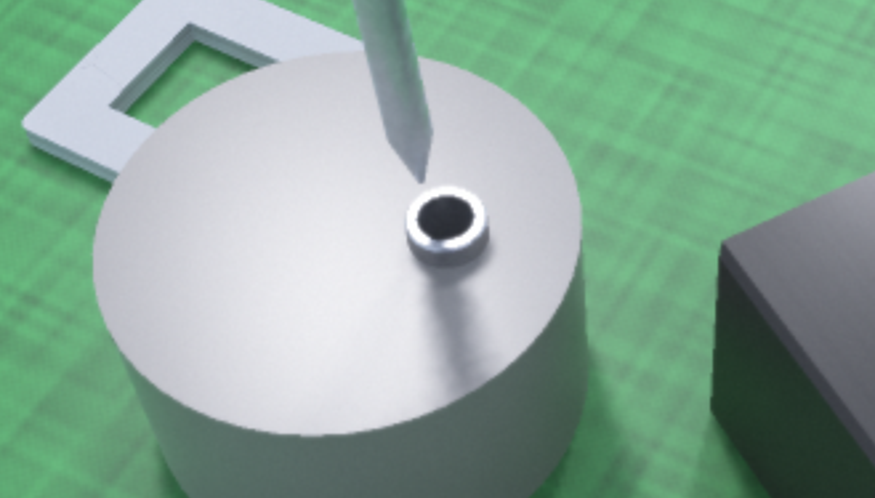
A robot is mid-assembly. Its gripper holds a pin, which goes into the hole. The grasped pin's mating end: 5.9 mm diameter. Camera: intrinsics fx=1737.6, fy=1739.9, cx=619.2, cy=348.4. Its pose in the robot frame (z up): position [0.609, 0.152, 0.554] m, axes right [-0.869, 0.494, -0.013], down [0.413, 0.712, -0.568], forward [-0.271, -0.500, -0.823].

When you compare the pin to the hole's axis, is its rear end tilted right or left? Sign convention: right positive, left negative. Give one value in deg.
-3

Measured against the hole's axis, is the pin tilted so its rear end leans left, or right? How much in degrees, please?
3° left

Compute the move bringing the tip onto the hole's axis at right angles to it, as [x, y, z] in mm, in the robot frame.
[-1.4, 3.3, 0.0]

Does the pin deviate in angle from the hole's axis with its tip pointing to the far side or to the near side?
near side

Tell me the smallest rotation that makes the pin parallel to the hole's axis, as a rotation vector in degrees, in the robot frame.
[-4, -2, 0]

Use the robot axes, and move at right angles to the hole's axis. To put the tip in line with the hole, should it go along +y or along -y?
+y

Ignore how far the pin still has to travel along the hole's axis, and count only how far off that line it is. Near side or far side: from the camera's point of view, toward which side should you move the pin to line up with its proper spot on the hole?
Near side

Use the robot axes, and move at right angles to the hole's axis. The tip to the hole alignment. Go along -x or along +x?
-x
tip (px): (421, 181)
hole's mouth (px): (445, 217)
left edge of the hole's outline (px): (415, 221)
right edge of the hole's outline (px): (475, 212)
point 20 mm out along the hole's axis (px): (429, 113)
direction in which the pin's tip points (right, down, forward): [0.07, 0.60, 0.80]
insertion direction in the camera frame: [0.01, 0.57, 0.82]
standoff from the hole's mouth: 4.6 mm
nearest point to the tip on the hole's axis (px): (442, 194)
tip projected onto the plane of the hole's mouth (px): (425, 204)
